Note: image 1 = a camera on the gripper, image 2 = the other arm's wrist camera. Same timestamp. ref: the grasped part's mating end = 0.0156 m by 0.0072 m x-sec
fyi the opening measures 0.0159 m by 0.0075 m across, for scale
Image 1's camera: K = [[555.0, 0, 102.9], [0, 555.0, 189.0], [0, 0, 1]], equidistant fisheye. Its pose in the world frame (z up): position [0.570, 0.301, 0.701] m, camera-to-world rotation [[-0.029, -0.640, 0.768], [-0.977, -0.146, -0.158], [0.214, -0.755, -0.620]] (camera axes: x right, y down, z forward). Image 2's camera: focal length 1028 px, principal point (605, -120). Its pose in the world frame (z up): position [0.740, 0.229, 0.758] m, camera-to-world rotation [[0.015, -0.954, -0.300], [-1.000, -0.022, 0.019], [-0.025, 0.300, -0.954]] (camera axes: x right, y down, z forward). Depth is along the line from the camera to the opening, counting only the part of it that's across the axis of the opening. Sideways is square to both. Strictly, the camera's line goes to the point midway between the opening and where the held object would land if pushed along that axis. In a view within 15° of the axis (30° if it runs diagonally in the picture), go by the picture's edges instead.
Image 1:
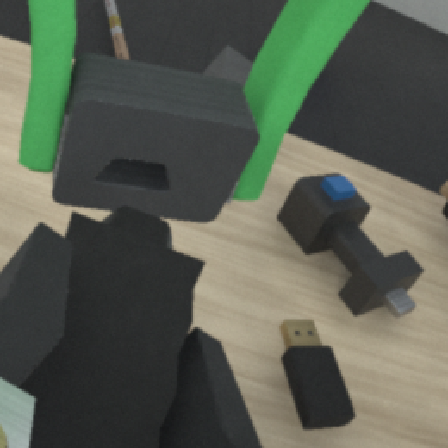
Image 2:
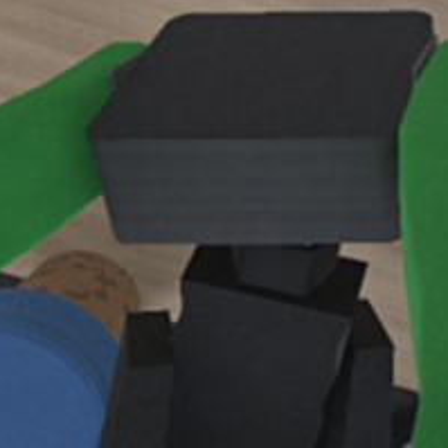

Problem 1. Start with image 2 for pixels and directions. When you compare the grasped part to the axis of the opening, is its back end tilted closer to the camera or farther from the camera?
Farther
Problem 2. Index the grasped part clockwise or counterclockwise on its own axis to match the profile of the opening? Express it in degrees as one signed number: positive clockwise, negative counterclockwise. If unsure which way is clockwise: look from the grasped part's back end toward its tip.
0
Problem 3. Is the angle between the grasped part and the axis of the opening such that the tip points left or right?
Right
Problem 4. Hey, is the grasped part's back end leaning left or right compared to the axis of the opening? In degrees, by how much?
Left, 17 deg
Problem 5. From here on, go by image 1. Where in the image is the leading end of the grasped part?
(141, 223)
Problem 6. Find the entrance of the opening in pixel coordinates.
(136, 174)
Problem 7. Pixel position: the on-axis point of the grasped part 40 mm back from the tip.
(76, 412)
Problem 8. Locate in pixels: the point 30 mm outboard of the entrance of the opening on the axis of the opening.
(149, 299)
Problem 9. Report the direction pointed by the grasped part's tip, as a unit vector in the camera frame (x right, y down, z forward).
[0.28, -0.65, 0.71]
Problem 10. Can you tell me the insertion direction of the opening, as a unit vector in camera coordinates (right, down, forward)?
[-0.03, -0.72, 0.69]
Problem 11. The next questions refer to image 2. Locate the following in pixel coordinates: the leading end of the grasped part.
(288, 229)
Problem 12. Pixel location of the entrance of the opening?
(274, 156)
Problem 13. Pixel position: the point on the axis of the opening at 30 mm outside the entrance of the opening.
(303, 316)
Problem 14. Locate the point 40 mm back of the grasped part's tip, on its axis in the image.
(243, 413)
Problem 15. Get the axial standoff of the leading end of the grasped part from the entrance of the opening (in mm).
13.2 mm
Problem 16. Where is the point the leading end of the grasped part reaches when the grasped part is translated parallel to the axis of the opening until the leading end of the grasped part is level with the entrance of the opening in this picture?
(274, 156)
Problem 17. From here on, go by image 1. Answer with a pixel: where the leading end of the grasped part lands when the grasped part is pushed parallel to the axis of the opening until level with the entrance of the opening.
(136, 174)
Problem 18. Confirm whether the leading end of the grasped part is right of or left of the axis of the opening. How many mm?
0.0 mm
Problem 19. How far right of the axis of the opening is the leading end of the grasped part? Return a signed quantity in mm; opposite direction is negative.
0.0
